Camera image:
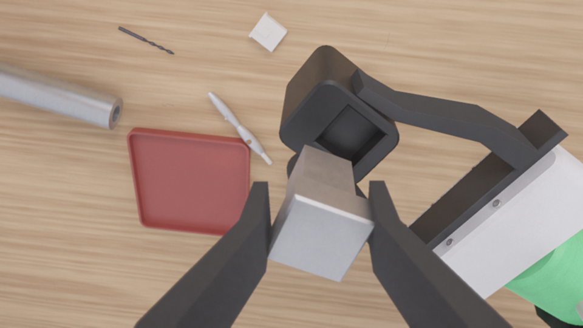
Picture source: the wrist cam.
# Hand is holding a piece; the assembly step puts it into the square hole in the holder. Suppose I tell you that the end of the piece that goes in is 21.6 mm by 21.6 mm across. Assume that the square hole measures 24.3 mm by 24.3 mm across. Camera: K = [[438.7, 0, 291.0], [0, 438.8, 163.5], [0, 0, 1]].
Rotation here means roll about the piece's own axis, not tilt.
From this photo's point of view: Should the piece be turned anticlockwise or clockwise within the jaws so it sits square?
anticlockwise
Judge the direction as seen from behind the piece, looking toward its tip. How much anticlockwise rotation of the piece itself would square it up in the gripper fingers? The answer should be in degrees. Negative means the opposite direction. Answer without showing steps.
24
